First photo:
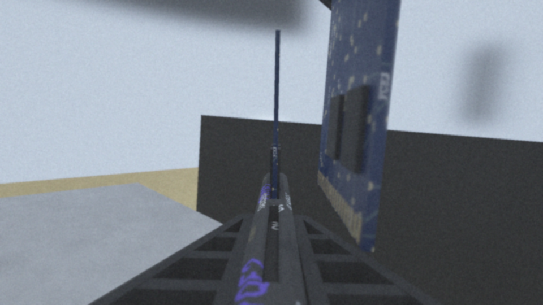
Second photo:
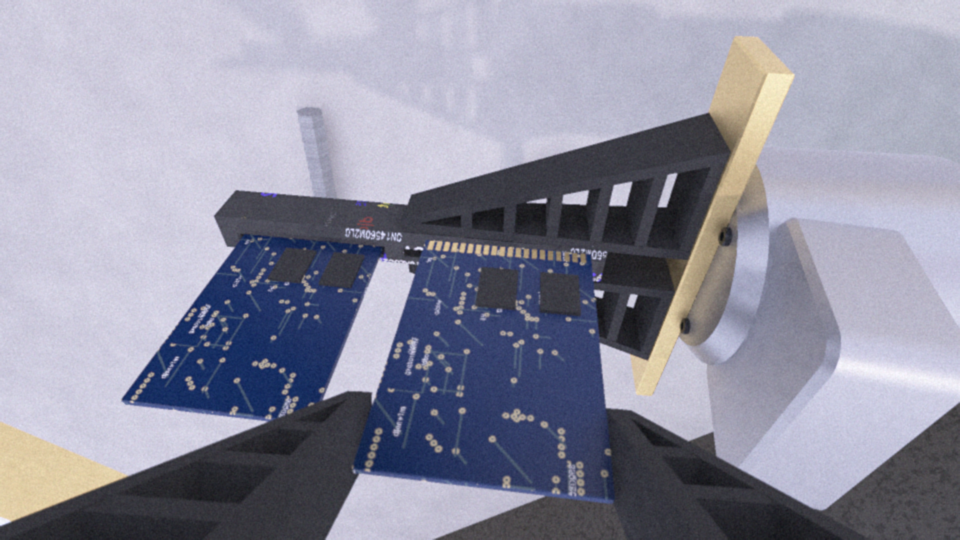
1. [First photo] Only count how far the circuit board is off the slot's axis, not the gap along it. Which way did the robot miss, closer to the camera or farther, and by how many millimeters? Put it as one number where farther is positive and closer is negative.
-7 mm
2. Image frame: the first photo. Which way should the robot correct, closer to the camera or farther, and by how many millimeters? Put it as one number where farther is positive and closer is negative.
+7 mm
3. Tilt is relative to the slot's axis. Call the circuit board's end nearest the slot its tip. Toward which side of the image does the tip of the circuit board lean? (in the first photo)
Left
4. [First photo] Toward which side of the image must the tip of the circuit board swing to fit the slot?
Right
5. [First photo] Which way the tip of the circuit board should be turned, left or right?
It should be turned to the right.
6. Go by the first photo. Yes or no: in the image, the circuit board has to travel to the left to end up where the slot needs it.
Yes
